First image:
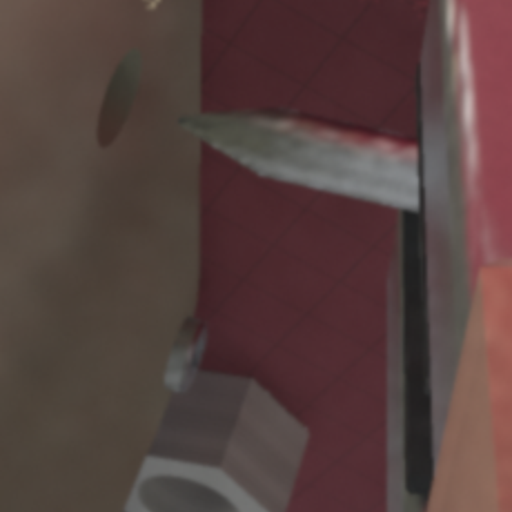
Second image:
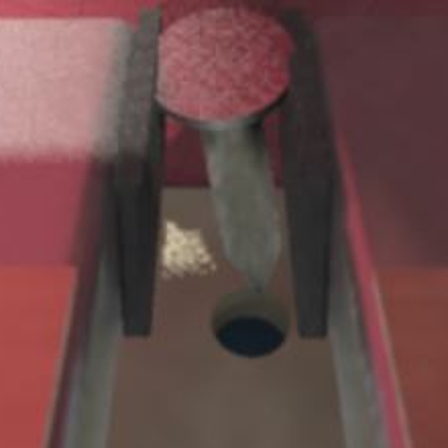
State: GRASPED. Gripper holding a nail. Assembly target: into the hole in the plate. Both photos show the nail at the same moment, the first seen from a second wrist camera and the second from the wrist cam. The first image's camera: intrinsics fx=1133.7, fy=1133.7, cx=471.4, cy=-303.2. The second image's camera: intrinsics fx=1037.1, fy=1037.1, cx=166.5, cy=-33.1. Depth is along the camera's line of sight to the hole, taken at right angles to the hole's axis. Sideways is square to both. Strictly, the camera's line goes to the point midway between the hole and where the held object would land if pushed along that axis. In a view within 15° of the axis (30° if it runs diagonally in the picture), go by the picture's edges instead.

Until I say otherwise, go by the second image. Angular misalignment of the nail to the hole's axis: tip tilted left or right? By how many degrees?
6° right

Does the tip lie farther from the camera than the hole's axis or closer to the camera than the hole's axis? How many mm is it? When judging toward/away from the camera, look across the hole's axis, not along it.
0.1 mm farther

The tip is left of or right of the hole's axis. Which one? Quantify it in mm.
0.9 mm right

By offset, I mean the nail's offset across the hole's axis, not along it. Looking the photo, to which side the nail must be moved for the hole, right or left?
Left

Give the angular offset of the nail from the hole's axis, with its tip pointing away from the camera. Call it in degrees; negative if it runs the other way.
3

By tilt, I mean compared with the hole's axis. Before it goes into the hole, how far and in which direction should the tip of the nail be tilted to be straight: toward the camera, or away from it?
3° toward the camera
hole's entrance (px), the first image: (120, 97)
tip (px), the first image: (180, 120)
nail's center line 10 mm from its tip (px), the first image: (304, 148)
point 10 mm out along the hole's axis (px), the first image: (245, 129)
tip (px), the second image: (261, 290)
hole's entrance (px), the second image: (250, 321)
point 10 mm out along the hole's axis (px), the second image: (251, 255)
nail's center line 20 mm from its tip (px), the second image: (236, 150)
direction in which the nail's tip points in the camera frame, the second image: [0.16, 0.74, 0.65]
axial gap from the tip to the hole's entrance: 4.8 mm
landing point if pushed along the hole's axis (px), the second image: (260, 321)
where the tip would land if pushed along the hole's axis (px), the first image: (120, 104)

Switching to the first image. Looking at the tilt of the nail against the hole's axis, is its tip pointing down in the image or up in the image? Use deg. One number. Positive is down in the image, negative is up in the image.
1
